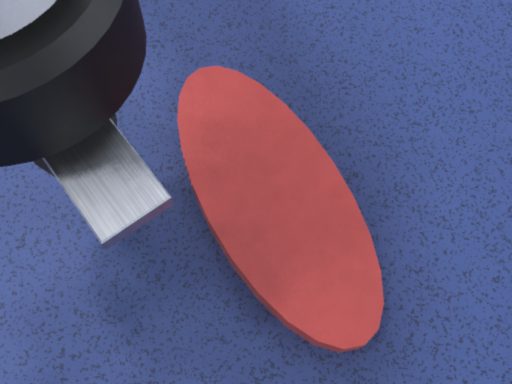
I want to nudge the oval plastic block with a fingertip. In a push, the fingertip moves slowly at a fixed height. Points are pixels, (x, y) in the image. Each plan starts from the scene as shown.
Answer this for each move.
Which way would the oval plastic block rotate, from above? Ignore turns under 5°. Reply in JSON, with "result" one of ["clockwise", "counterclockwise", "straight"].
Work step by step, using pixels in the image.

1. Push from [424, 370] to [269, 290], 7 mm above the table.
Center of mass: [272, 195]
Looking along the push, its line passes 42 mm left of the center of mass.
Pushing on the left turns it clockwise.
Answer: {"result": "clockwise"}

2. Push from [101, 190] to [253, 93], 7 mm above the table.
Center of mass: [272, 195]
Looking along the push, its line passes 52 mm left of the center of mass.
Pushing on the left turns it clockwise.
Answer: {"result": "clockwise"}
